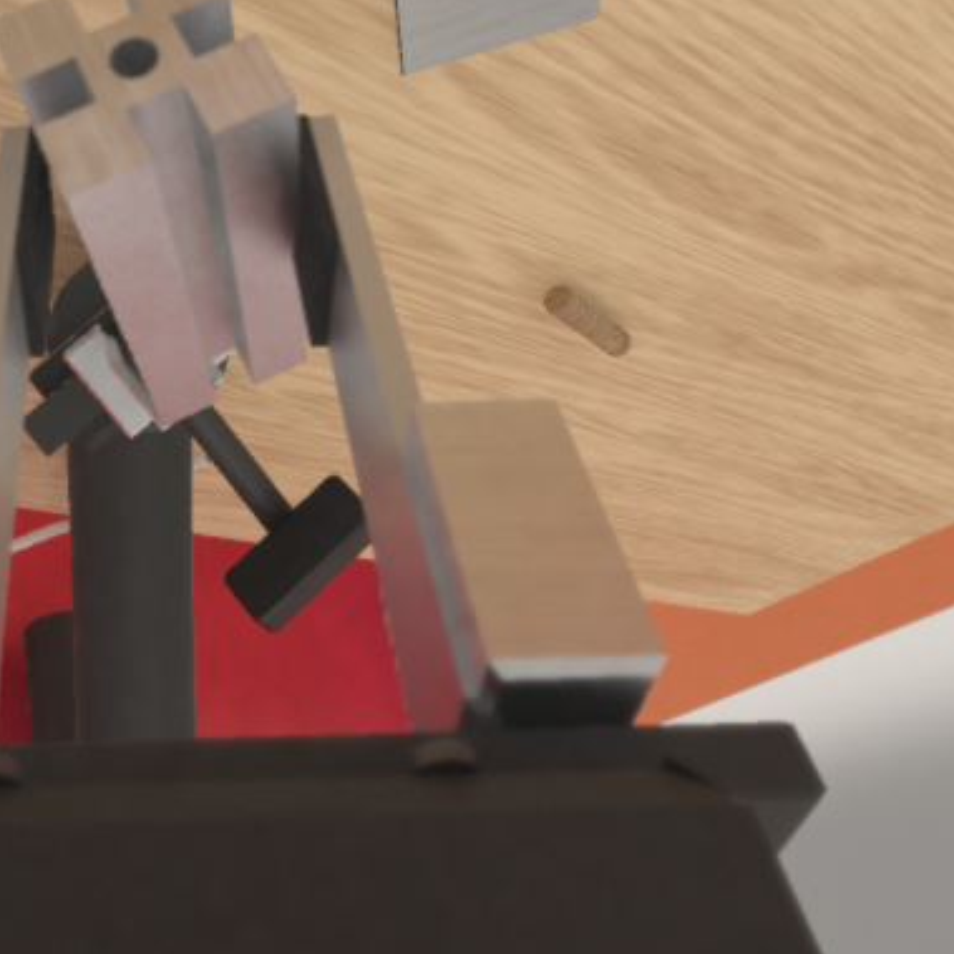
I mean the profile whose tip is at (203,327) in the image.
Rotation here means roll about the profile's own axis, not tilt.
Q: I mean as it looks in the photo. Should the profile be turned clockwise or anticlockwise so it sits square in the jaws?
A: clockwise
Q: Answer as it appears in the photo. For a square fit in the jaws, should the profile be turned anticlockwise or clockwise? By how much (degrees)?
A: clockwise, 21°
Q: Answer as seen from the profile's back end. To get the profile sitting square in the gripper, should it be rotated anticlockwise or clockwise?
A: clockwise
